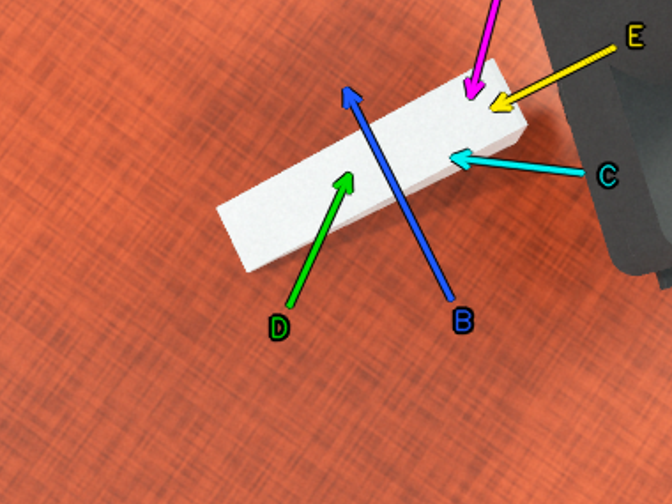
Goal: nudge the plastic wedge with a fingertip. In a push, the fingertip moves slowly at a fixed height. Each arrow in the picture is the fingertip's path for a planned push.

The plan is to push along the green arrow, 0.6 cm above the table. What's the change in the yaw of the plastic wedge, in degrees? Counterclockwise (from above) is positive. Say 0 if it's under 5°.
-26
